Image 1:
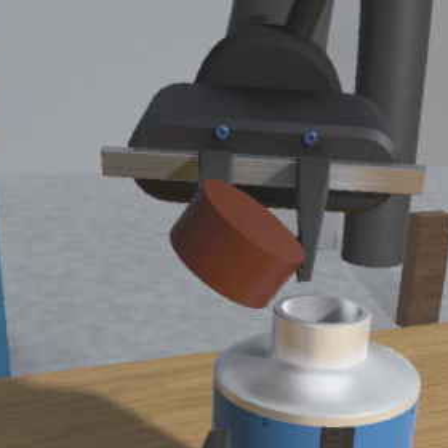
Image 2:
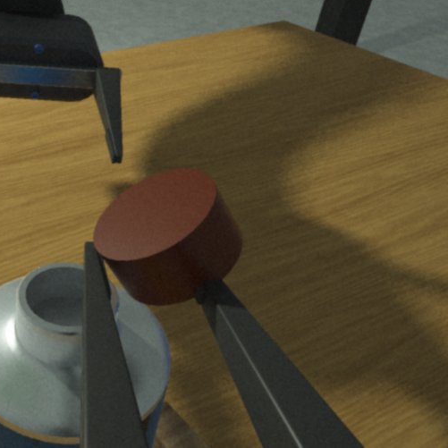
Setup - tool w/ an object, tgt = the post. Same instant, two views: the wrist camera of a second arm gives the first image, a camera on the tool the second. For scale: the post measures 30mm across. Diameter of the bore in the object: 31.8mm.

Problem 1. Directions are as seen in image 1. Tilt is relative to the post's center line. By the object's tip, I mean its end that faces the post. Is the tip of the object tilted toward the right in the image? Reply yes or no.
no
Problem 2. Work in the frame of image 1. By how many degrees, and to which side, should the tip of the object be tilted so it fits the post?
34° to the right
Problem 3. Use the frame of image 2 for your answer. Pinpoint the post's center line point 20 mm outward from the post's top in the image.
[71, 241]
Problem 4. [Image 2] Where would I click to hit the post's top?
[67, 294]
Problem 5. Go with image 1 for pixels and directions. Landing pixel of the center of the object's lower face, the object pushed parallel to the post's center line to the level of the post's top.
[219, 306]
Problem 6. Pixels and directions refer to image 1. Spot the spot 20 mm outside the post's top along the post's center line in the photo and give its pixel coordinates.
[327, 244]
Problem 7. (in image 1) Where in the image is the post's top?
[322, 308]
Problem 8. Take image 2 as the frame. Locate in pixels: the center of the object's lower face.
[179, 257]
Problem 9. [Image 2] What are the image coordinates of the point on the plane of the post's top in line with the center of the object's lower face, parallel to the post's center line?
[173, 288]
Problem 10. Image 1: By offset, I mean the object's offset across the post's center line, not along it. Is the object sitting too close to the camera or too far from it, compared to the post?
Too close
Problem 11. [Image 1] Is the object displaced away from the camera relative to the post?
No
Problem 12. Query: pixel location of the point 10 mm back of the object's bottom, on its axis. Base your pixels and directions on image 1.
[240, 241]
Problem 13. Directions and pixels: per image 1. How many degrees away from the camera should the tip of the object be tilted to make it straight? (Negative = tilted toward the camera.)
-5°
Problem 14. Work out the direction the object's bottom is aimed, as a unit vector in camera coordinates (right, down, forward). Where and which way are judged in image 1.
[-0.60, 0.69, 0.40]
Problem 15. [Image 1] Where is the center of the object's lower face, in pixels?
[220, 267]
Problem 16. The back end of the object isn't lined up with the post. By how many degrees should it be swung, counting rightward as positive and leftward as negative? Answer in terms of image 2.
+34°
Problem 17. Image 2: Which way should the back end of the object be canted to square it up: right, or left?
It should be canted right.
